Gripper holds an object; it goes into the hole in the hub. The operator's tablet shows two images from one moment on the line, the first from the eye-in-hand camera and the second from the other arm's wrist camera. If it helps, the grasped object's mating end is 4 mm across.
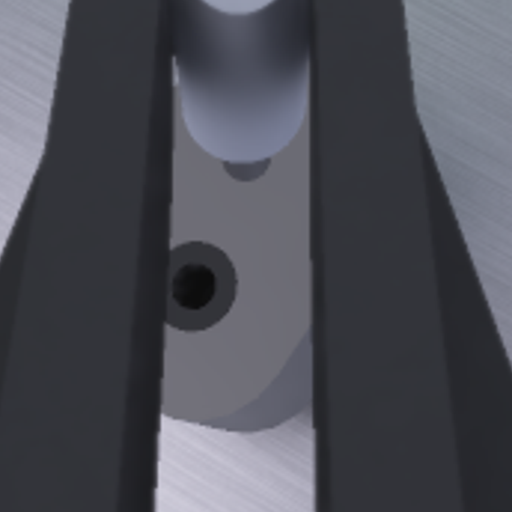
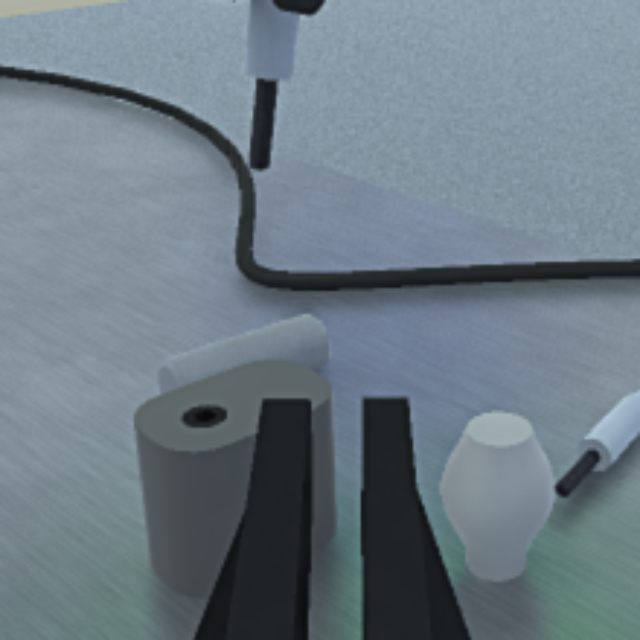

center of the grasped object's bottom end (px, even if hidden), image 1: (246, 158)
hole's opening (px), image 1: (193, 286)
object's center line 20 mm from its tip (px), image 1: (244, 94)
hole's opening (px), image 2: (204, 416)
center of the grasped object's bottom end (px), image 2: (258, 168)
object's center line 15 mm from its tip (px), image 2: (266, 90)
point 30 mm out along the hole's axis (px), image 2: (192, 281)
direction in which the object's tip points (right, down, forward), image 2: [-0.16, 0.93, 0.34]
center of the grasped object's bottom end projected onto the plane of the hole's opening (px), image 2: (273, 412)
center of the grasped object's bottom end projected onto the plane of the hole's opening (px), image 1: (319, 238)
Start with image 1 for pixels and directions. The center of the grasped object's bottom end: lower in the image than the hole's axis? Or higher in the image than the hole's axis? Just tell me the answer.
higher
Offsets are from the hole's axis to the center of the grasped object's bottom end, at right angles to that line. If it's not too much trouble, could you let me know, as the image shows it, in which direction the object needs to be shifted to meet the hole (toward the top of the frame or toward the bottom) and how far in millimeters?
Toward the bottom of the frame, 4.8 mm
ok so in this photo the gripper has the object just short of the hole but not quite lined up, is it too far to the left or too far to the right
too far to the right
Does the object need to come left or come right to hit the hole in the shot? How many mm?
Left, 13.0 mm
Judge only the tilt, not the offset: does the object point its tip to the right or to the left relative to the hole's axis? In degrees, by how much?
left, 8°
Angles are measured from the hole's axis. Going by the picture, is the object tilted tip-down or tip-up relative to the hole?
tip-down
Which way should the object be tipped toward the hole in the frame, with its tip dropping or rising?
rising
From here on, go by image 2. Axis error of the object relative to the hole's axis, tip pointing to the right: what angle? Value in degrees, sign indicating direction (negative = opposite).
-9
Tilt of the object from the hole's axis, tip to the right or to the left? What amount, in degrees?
left, 9°
